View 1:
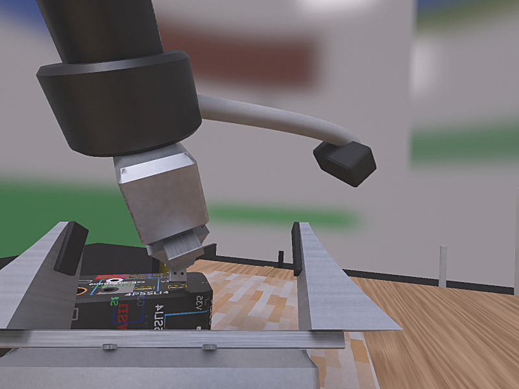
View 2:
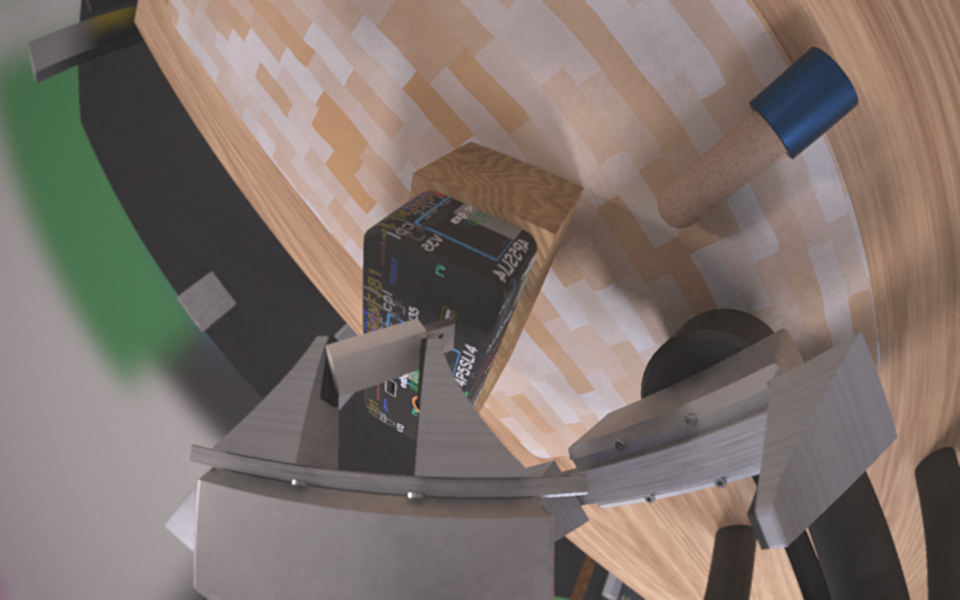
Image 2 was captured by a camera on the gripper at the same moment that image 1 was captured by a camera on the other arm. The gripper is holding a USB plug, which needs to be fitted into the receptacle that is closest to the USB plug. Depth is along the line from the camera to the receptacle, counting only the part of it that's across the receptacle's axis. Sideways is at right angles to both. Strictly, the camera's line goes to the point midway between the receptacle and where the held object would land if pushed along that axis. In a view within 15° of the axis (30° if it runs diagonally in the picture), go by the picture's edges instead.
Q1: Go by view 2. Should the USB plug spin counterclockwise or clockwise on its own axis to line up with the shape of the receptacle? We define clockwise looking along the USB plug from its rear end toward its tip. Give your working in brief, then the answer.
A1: Across its tip, its midline runs from [450, 346] to [452, 320]
Matched to the receptacle, that would run from [448, 344] to [454, 323]
So it's rolled about 12° counterclockwise
So: clockwise

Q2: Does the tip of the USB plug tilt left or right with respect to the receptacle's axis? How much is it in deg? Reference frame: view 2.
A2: 31° right

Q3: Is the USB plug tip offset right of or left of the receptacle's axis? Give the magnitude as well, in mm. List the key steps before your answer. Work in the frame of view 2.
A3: Tip at [451, 333], receptacle at [447, 321]
Gap along the axis ≈ 4.3 mm
Pushed straight in, it lands at [456, 326]
Its miss has a component of 10.6 px right
Scale that way ≈ 2.71 px/mm
Offset = 10.6 / 2.71 = 3.9 mm
So: 3.9 mm right

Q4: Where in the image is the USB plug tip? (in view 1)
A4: [177, 282]

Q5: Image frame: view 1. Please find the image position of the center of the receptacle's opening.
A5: [177, 286]

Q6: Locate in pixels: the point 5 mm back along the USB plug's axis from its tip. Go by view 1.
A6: [177, 275]

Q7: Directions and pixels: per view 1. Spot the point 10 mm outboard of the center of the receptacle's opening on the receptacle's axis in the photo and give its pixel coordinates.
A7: [178, 272]

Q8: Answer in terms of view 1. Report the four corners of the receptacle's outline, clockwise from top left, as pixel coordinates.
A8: [168, 285], [185, 285], [186, 287], [168, 287]

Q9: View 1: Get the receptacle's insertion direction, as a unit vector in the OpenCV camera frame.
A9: [-0.05, 1.00, -0.03]

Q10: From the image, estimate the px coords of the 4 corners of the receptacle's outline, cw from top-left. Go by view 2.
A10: [444, 306], [456, 312], [450, 334], [439, 329]

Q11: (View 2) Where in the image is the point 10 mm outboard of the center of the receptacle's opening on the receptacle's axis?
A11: [434, 338]

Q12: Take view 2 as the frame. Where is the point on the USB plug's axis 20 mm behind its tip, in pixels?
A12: [400, 350]

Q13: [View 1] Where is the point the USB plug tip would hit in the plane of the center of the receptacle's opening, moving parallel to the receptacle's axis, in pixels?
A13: [177, 288]

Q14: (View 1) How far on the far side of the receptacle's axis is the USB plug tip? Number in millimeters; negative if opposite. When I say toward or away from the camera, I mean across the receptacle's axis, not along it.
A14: -4.0

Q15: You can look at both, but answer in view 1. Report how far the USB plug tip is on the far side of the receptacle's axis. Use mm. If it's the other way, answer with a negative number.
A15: -4.0
